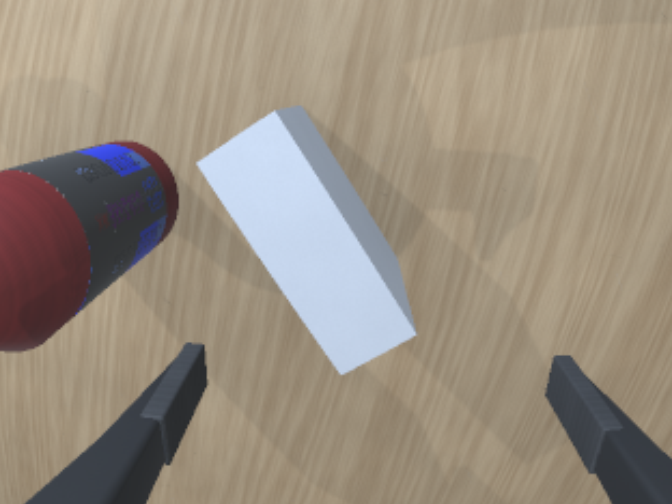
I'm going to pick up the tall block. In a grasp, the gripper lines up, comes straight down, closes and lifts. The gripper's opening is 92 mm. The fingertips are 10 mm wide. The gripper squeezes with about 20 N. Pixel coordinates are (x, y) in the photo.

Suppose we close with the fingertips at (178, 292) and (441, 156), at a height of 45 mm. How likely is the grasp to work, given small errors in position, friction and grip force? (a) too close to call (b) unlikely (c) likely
c
